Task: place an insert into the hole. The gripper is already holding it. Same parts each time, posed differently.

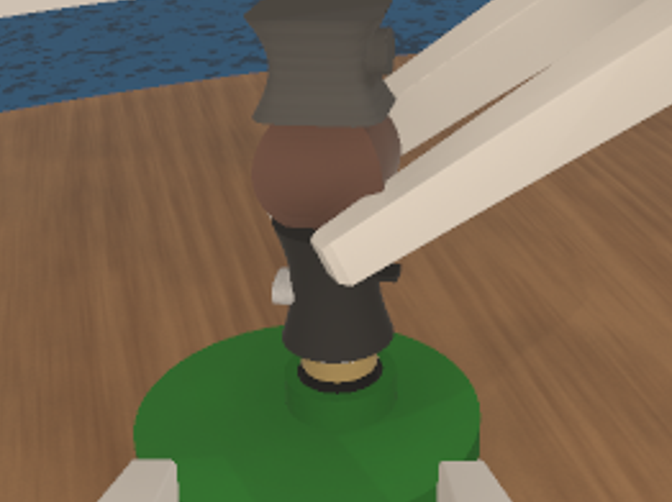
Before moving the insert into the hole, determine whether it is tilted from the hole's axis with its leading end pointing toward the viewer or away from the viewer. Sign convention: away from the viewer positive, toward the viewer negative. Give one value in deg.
0.0
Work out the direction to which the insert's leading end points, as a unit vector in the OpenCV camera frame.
[0.05, 0.83, 0.55]
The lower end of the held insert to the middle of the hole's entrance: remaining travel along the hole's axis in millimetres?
2 mm

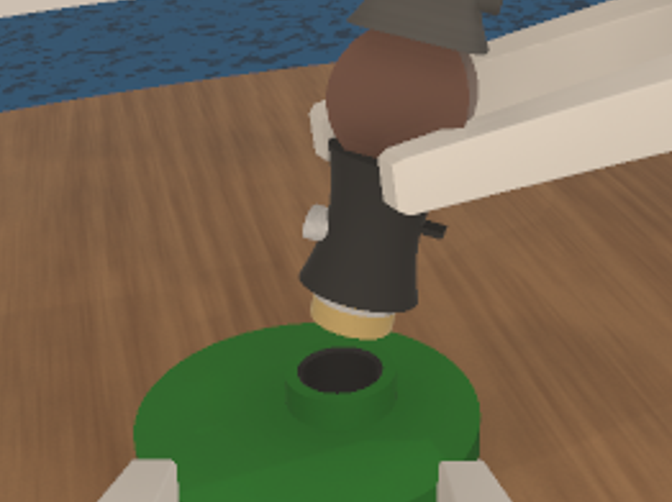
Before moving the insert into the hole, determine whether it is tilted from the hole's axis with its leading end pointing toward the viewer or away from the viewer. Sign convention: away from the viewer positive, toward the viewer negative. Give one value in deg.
-8.6
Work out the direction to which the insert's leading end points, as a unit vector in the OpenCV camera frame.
[-0.21, 0.89, 0.41]
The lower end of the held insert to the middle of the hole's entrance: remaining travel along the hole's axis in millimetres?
18 mm
